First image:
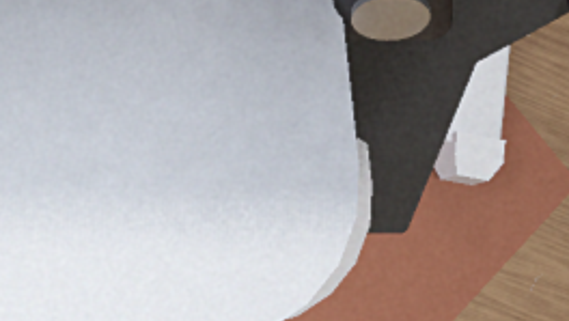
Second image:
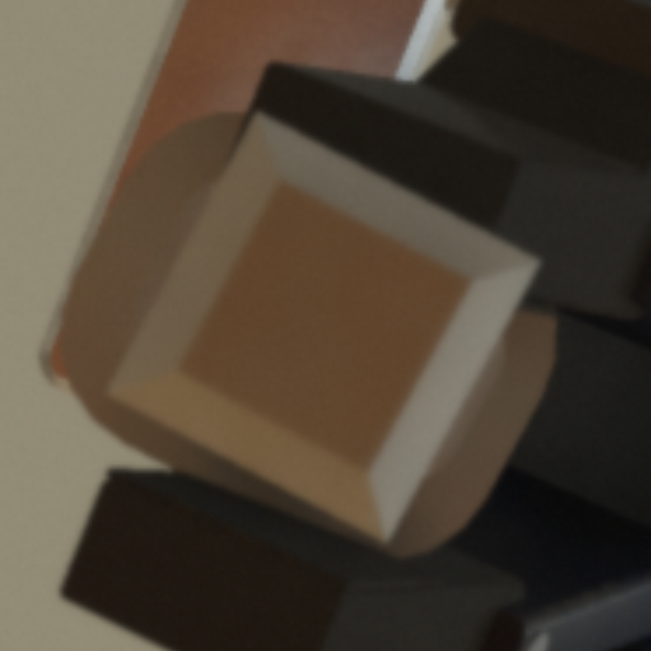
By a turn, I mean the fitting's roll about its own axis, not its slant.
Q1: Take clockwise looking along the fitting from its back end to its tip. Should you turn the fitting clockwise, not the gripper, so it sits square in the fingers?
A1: Yes

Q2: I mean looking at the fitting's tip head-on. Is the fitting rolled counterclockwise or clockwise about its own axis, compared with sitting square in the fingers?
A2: Clockwise

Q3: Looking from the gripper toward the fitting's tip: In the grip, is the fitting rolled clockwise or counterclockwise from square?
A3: Counterclockwise
